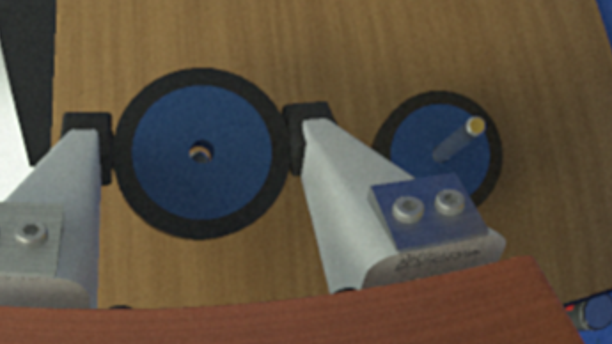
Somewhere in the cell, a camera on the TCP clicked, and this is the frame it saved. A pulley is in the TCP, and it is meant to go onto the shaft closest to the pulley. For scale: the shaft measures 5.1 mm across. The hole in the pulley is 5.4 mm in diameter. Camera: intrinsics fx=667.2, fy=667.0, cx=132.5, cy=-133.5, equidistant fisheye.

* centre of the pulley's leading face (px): (198, 158)
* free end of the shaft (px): (198, 160)
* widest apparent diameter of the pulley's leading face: 168 px
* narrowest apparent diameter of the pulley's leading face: 160 px
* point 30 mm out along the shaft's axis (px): (194, 129)
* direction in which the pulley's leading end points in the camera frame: [0.01, 0.56, 0.83]
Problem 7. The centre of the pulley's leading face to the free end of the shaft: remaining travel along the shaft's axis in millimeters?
Hard to tell from nearly end-on: about 0 to 5 mm. A look from the side would help.
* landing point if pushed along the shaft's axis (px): (198, 160)
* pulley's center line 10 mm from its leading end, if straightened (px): (197, 149)
